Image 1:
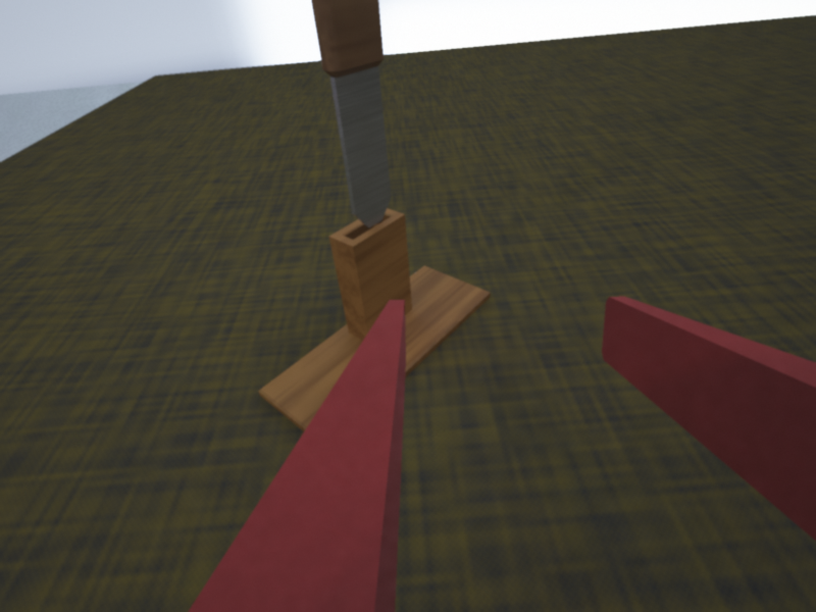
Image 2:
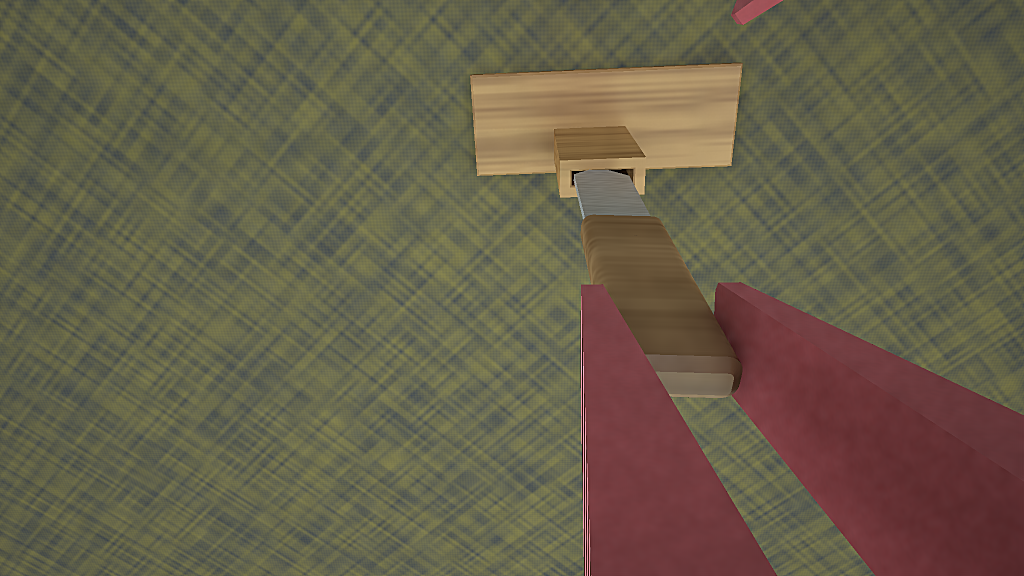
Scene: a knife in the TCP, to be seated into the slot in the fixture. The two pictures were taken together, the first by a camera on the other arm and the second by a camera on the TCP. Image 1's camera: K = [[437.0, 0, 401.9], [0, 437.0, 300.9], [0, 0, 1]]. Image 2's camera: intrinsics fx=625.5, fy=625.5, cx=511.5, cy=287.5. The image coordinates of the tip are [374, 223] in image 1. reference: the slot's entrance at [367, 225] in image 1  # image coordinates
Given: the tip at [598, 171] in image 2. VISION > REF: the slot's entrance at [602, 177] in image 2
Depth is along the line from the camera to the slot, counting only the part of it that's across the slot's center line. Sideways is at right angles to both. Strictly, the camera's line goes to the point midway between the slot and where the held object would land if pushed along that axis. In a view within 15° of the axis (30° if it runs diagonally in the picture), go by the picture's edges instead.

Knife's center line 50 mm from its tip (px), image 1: [356, 85]
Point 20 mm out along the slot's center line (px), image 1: [361, 176]
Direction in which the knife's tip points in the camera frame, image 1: [0.07, 0.78, 0.63]
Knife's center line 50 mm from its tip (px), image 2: [618, 222]
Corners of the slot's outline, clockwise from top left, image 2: [571, 171], [633, 169], [633, 183], [571, 186]
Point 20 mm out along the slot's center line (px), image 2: [609, 195]
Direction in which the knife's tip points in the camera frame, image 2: [0.02, -0.44, 0.90]
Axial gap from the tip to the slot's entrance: 0.6 mm
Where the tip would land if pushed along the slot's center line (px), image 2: [598, 171]
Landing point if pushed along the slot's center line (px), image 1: [374, 225]

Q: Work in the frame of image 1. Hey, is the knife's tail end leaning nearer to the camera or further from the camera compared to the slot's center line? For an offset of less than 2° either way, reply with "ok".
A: ok

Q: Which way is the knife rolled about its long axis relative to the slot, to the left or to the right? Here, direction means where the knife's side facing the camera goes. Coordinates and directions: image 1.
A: Left

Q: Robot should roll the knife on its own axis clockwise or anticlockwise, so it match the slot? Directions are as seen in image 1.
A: anticlockwise

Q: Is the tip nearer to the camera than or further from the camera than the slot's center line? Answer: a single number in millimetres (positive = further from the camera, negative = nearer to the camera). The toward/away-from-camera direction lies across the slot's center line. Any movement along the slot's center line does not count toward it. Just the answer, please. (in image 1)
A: -0.9

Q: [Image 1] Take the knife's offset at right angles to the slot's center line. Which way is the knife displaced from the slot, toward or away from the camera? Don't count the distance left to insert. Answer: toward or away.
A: toward
